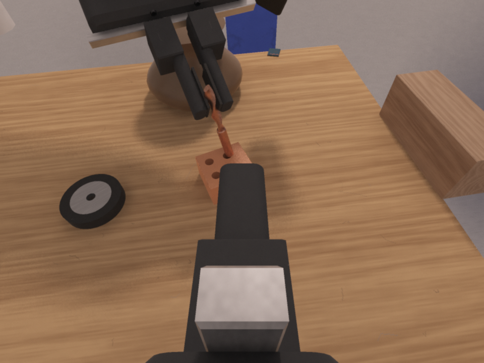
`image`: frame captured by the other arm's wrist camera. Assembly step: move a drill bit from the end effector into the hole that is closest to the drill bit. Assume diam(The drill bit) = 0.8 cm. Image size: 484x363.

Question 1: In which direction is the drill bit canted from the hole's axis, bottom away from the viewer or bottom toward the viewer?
Away
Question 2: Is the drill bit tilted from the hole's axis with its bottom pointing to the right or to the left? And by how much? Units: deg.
Right, 8 degrees
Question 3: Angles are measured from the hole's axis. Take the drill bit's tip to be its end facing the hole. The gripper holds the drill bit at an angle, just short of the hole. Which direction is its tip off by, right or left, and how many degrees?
Right, 8 degrees
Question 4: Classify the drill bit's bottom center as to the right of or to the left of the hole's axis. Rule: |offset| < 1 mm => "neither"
Right
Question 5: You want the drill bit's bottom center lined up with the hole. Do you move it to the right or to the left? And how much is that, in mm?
Left, 2 mm
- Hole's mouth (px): [227, 155]
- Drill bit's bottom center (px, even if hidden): [229, 154]
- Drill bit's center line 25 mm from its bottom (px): [223, 136]
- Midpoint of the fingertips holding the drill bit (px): [214, 111]
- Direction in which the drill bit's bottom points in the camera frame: [0.18, 0.54, 0.82]
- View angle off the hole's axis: 44 degrees
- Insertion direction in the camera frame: [0.04, 0.61, 0.79]
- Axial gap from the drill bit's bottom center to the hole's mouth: 1 mm
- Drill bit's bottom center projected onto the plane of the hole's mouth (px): [229, 154]
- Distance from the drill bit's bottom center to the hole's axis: 3 mm
